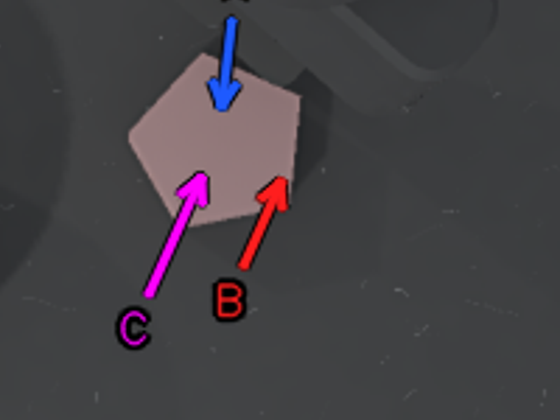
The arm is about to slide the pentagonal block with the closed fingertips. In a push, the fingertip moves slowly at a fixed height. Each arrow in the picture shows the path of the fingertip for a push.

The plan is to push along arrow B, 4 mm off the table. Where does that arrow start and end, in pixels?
From (243, 265) to (280, 182)

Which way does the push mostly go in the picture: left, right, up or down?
up

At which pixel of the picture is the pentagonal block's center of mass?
(218, 145)

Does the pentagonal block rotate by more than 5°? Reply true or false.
true
